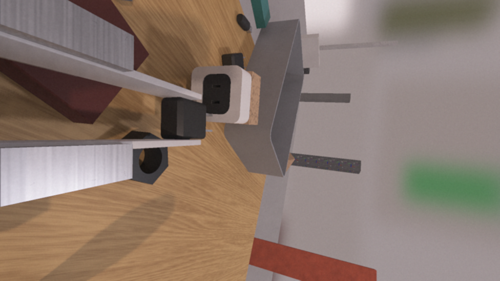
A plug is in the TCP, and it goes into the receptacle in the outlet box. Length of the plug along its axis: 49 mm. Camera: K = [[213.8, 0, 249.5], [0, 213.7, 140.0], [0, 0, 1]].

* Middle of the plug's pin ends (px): (209, 123)
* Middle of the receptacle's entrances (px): (215, 94)
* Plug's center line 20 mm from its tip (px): (195, 121)
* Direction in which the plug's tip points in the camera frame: [0.32, -0.01, 0.95]
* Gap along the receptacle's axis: 1 mm
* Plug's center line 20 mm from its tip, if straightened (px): (194, 122)
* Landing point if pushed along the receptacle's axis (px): (209, 123)
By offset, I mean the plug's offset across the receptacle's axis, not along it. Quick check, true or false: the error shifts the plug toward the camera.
False
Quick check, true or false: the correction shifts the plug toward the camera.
True
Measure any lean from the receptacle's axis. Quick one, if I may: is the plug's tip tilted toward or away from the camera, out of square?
Away
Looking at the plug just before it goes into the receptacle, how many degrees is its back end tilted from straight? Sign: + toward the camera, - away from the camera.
+2°
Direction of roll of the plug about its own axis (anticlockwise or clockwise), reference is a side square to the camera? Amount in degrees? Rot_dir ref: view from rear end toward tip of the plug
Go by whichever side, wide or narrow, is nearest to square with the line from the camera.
6° anticlockwise
